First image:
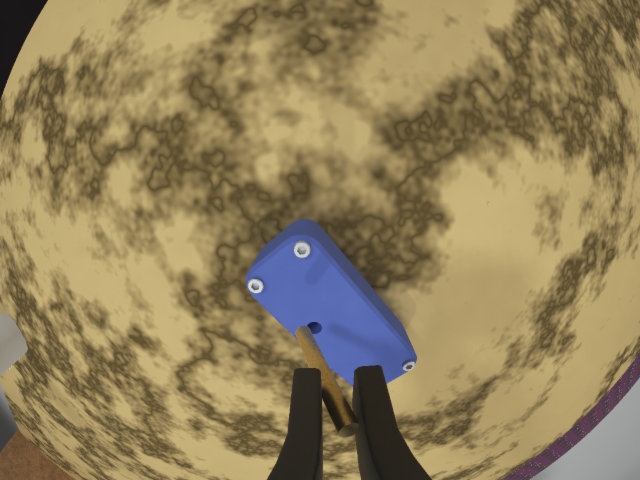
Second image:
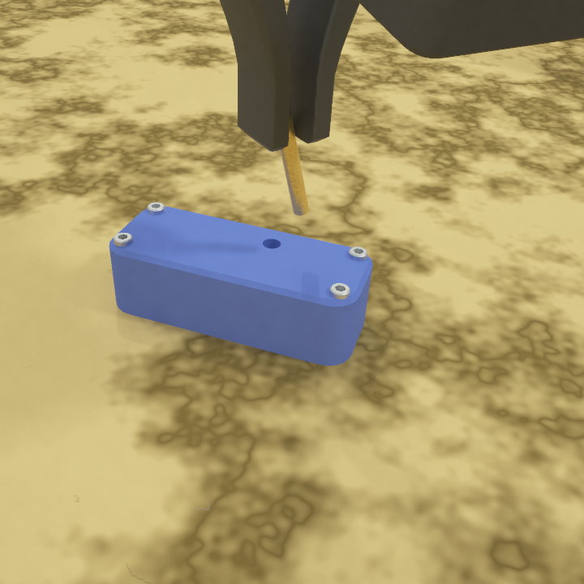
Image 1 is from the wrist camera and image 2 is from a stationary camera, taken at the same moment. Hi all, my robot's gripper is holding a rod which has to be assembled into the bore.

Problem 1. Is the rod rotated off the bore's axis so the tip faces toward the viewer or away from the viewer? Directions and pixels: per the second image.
away
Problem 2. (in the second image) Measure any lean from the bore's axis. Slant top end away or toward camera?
away
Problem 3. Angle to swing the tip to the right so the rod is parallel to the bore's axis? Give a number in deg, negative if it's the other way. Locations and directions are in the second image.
-12
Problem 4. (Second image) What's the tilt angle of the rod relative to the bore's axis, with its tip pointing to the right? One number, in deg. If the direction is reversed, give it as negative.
12
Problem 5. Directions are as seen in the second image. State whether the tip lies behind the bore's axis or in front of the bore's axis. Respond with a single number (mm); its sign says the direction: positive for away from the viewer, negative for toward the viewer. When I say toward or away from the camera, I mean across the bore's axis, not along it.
-7.2
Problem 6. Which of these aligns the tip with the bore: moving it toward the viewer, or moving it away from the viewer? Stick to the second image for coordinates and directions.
away
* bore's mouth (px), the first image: (314, 328)
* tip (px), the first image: (302, 332)
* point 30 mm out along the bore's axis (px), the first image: (312, 386)
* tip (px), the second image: (301, 210)
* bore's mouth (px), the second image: (271, 243)
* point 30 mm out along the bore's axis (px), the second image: (275, 157)
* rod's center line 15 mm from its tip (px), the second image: (293, 169)
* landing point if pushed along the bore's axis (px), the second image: (297, 257)
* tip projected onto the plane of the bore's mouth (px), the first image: (305, 304)
